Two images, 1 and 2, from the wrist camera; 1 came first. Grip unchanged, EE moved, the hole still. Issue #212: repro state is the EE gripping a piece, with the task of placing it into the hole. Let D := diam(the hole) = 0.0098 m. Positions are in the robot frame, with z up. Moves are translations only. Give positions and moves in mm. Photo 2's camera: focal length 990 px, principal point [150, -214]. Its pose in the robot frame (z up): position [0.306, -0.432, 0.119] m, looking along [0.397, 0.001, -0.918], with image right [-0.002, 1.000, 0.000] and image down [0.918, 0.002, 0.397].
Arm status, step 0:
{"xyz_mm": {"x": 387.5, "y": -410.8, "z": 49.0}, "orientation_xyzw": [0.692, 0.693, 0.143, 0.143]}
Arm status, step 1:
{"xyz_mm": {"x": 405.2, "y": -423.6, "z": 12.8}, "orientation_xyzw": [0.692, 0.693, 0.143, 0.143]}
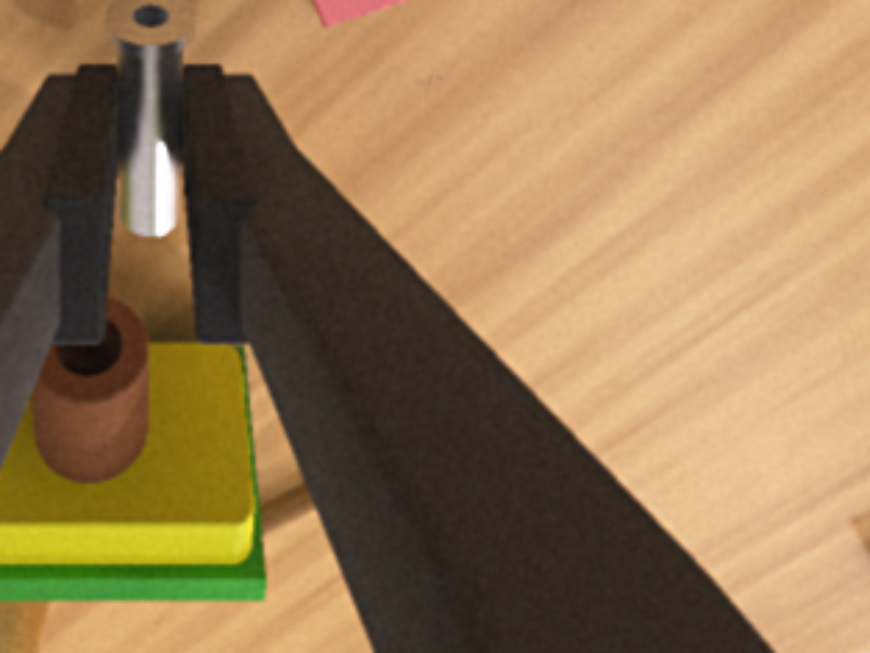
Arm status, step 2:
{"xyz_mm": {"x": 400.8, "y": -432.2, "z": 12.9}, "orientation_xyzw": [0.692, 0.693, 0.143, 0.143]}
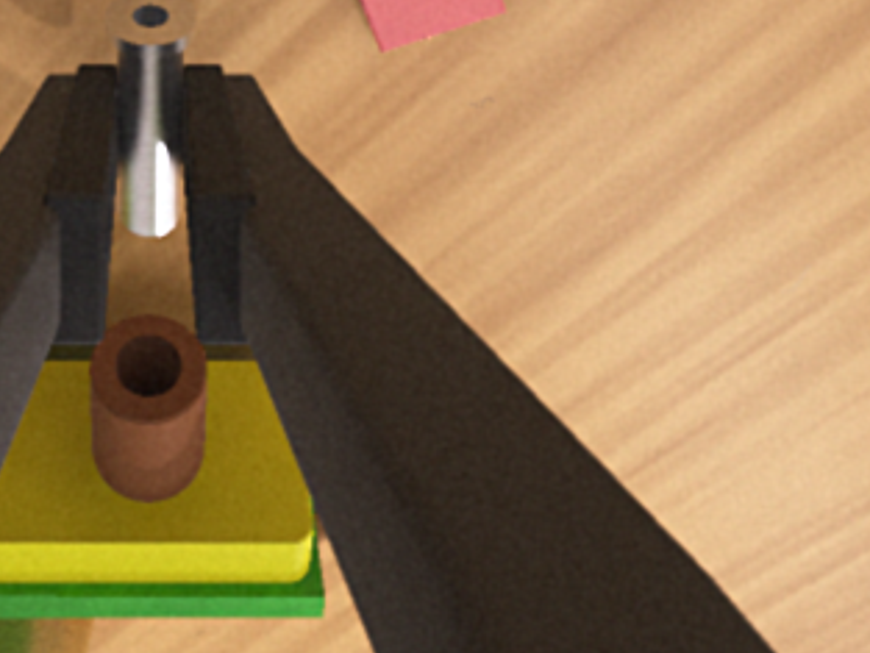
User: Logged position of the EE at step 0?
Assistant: {"x": 387.5, "y": -410.8, "z": 49.0}
